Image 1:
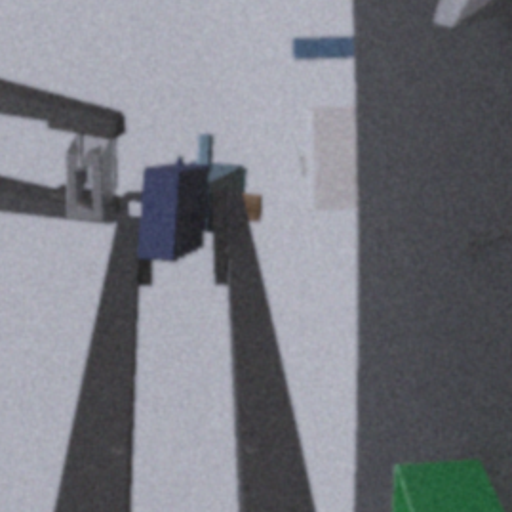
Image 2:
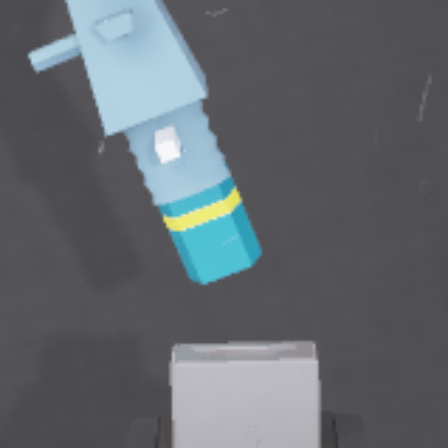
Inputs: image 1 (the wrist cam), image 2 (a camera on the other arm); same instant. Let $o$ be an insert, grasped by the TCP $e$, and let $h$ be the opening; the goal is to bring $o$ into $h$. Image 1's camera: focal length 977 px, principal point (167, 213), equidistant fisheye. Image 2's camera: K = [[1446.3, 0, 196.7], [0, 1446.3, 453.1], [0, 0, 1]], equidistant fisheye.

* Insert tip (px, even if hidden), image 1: (238, 190)
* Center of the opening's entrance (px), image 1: (84, 187)
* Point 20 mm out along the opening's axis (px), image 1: (67, 221)
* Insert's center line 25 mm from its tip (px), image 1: (217, 196)
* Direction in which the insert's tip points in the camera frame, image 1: [0.26, -0.08, 0.96]
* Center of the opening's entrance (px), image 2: (244, 351)
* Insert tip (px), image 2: (227, 271)
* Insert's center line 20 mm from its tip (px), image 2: (177, 152)
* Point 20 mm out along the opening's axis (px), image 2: (239, 192)
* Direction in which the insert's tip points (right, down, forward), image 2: [0.37, 0.82, 0.44]
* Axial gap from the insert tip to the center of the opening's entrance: 0.17 cm
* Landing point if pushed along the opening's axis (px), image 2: (227, 282)
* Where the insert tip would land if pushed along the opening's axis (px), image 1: (239, 187)

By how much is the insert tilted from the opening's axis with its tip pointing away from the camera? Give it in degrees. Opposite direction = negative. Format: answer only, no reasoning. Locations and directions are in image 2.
9

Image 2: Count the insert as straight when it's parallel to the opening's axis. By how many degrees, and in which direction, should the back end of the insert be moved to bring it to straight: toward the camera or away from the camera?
9°, away from the camera

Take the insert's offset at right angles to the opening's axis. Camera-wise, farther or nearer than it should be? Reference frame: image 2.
Farther

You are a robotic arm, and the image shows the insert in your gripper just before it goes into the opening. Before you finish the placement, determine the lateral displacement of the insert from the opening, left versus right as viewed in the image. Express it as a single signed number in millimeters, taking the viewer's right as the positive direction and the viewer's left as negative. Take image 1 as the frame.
+36.9 mm
